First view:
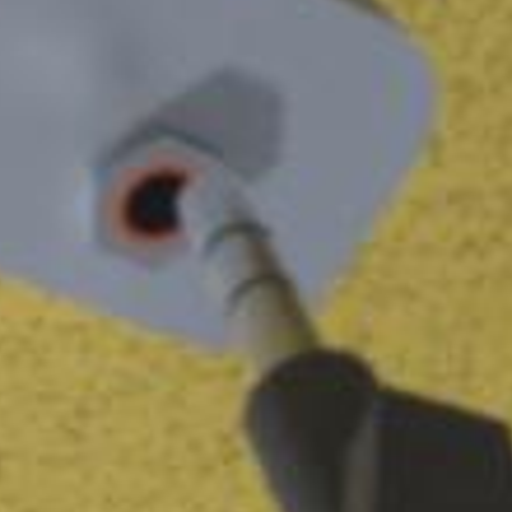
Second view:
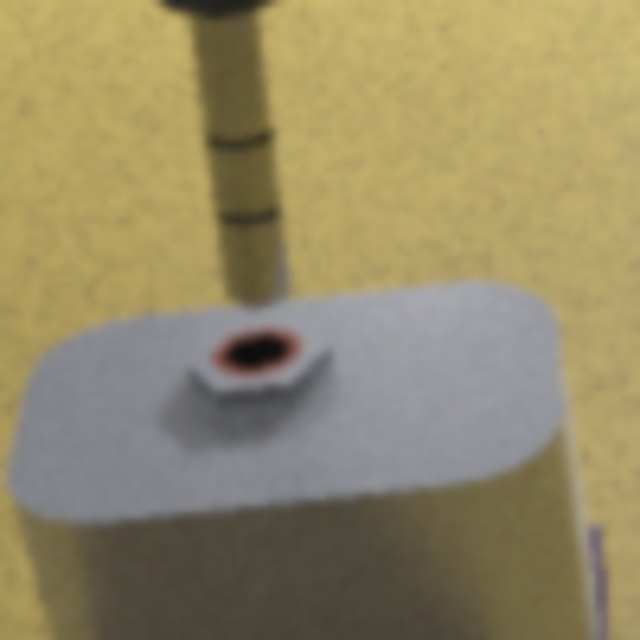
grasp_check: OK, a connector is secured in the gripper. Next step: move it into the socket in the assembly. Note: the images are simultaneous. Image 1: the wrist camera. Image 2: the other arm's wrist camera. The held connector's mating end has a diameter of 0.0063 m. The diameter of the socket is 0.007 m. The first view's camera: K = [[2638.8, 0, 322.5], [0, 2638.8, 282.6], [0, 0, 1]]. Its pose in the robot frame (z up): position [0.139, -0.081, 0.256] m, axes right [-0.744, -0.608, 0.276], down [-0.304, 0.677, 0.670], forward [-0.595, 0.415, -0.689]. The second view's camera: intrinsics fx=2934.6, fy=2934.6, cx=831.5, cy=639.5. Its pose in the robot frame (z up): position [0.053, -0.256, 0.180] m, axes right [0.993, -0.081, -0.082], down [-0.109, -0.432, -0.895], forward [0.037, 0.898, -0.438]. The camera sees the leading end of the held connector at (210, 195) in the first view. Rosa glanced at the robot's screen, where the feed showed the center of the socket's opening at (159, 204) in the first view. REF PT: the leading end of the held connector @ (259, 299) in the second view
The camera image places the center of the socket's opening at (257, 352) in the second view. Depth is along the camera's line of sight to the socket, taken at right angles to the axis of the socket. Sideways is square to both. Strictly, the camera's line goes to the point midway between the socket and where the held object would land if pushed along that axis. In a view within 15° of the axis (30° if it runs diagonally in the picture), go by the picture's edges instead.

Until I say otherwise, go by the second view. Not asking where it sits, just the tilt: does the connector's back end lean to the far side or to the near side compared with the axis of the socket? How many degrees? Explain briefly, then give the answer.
If it were straight, the connector would be seen about 60° from end-on
It's seen about 65° from end-on
Its back end leans 65 - 60 = 5° to the far side, so its tip points to the near side
Final answer: far side, 5°

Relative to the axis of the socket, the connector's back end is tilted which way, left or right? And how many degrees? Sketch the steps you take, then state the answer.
Tip at (259, 299)
20 mm back along its center line: (234, 100)
If it were straight, that would be at (219, 110)
The difference has a component of 17.4 px right
At about 11.1 px/mm, that's 17.4 / 11.1 = 1.6 mm
Its back end leans asin(1.6 / 20) = 5° that way, so its tip points left
Final answer: right, 5°

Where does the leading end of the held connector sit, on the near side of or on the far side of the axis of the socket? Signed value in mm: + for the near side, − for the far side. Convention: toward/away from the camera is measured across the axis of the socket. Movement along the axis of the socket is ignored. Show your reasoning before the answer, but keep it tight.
The second view: tip at (259, 299), socket at (257, 352)
The first view: tip at (210, 195), socket at (159, 204)
Let g be the gap along the axis, d the offset away from the second view's camera, and s the offset to the right in the second view
s ≈ 1.3 mm
In the second view it looks 4.9 mm out along the axis: 0.86 g + 0.51 d = 4.9
In the first view it looks 4.0 mm across the axis (right is positive): -0.81 d - 0.59 s = 4.0
Solving: g = 9.2 mm, d = -5.9 mm
Final answer: +5.9

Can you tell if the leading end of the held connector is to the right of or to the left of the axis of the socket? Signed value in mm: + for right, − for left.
+1.3

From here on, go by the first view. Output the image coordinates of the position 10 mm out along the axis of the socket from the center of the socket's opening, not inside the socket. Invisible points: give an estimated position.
(199, 260)

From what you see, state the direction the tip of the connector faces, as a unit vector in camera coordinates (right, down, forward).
[-0.29, -0.57, 0.77]

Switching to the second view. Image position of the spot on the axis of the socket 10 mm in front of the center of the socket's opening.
(238, 264)

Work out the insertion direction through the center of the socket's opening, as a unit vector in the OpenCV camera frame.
[0.06, 0.79, 0.61]

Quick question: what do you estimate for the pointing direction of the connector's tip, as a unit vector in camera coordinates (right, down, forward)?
[0.01, 0.85, 0.53]

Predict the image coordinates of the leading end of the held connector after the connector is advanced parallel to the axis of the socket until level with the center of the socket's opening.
(276, 380)

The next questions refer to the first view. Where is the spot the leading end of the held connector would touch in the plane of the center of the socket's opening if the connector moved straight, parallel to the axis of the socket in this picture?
(173, 144)

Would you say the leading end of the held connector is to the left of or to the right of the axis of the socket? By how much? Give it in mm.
right, 4.1 mm

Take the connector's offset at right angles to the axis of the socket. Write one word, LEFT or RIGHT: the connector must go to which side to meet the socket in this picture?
LEFT
